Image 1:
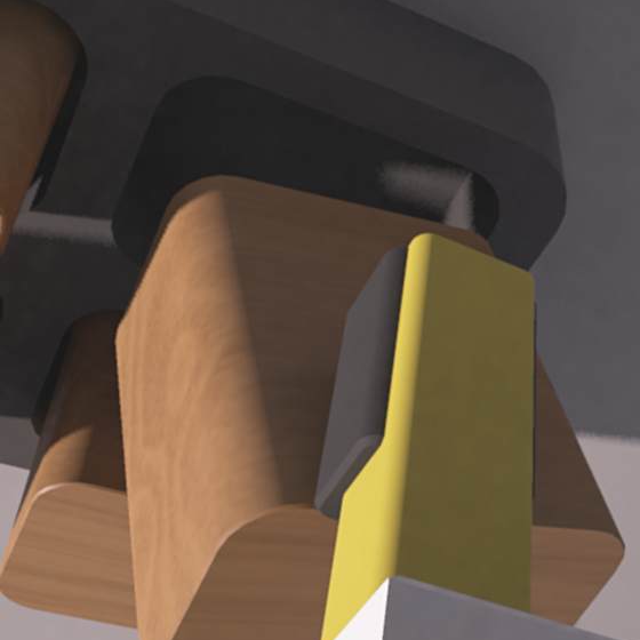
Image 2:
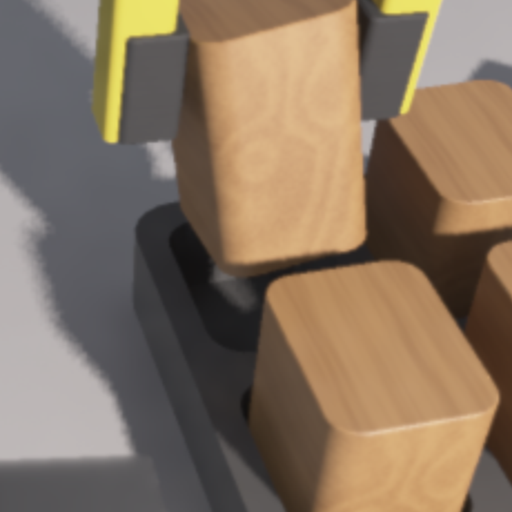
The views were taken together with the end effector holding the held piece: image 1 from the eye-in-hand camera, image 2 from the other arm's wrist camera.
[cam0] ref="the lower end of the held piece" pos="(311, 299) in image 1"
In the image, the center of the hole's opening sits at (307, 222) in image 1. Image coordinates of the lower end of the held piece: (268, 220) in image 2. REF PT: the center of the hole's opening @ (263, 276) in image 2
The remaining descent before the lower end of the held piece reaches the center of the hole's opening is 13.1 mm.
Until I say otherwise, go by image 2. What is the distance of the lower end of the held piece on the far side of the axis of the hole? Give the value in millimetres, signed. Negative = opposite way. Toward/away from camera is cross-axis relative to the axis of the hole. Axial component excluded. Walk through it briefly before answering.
Image 2: leading end at (268, 220), hole at (263, 276)
Image 1: leading end at (311, 299), hole at (307, 222)
Let g be the gap along the axis, d the offset away from image 2's camera, and s the offset to the right in image 2
s ≈ -0.5 mm
In image 2 it looks 11.1 mm out along the axis: 0.78 g + 0.62 d = 11.1
In image 1 it looks 1.3 mm across the axis (right is positive): 0.77 d - 0.64 s = 1.3
Solving: g = 13.2 mm, d = 1.3 mm
So: 1.3
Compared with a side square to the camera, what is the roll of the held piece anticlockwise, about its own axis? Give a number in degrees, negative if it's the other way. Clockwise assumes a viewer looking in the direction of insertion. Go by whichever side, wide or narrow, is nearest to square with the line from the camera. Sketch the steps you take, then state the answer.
Across its leading end, its midline runs from (199, 239) to (337, 201)
Square to the camera, that would run from (197, 230) to (342, 210)
So it's rolled about 16° anticlockwise
So: 16
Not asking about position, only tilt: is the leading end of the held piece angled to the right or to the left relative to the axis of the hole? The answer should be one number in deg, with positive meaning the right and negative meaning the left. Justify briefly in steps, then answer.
Leading end at (268, 220)
30 mm back along its center line: (254, 74)
If it were straight, that would be at (286, 84)
The difference has a component of 33.1 px to the left
At about 5.48 px/mm, that's 33.1 / 5.48 = 6.0 mm
Its rear end leans asin(6.0 / 30) = 12° that way, so its leading end points to the right
So: 12
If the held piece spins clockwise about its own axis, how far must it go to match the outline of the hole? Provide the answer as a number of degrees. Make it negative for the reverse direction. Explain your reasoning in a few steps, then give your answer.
Across its leading end, its midline runs from (199, 239) to (337, 201)
Matched to the hole, that would run from (199, 239) to (337, 201)
So it's rolled about 0°
So: 0
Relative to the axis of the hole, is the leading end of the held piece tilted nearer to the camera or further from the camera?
Nearer
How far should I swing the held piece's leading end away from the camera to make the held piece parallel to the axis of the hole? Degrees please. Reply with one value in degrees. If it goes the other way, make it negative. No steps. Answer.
8
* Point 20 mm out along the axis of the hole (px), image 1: (295, 337)
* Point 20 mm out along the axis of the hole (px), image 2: (274, 195)
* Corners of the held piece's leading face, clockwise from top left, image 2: (174, 199), (304, 163), (375, 244), (228, 284)
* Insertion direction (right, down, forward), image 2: [0.02, 0.65, 0.76]
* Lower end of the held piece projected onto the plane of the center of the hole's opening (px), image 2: (262, 271)
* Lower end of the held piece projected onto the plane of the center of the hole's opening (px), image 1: (318, 226)
